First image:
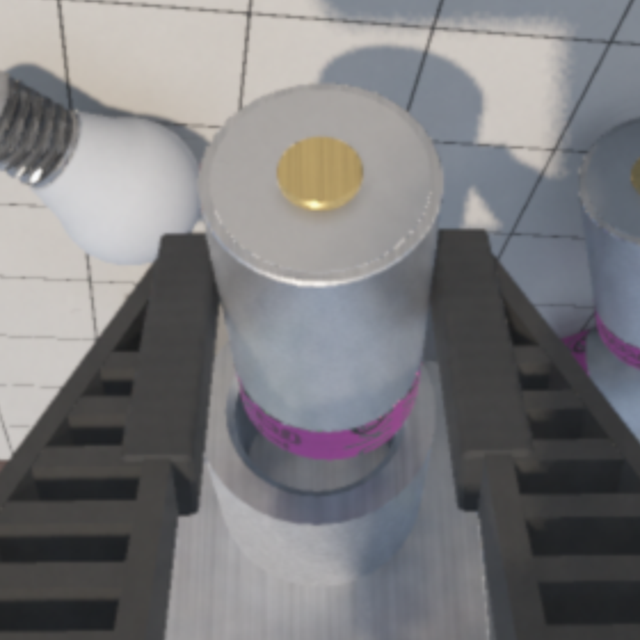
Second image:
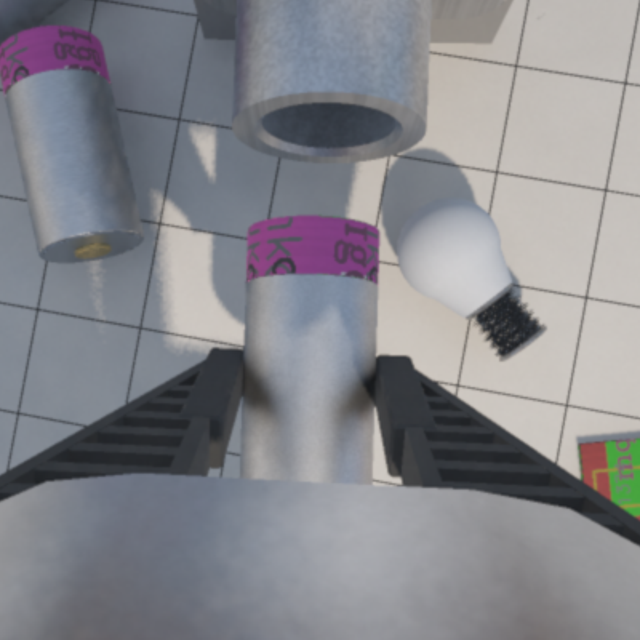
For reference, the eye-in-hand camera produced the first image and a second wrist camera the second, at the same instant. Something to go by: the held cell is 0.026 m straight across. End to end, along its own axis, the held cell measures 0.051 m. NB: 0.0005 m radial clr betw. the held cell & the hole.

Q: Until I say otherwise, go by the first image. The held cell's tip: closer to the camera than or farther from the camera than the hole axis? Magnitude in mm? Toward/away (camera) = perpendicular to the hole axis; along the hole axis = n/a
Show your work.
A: The first image: tip at (328, 375), hole at (316, 408)
The second image: tip at (313, 231), hole at (328, 132)
Let g be the gap along the axis, d the offset away from the first image's camera, and s the offset to the right in the first image
s ≈ 2.1 mm
In the first image it looks 4.6 mm out along the axis: 0.39 g + 0.92 d - 0.01 s = 4.6
In the second image it looks 18.4 mm out along the axis: 0.94 g + 0.35 d = 18.4
Solving: g = 21.0 mm, d = -3.9 mm
So: 3.9 mm closer

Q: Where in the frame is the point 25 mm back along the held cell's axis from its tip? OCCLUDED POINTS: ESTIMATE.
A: (325, 291)

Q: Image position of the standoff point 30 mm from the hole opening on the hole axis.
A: (312, 323)

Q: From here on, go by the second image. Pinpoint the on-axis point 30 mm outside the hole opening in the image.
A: (322, 280)

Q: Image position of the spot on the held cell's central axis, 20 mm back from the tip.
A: (310, 332)

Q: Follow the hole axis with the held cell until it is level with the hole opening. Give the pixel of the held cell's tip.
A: (317, 124)

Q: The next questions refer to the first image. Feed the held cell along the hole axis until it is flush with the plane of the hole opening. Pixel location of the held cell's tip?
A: (330, 430)
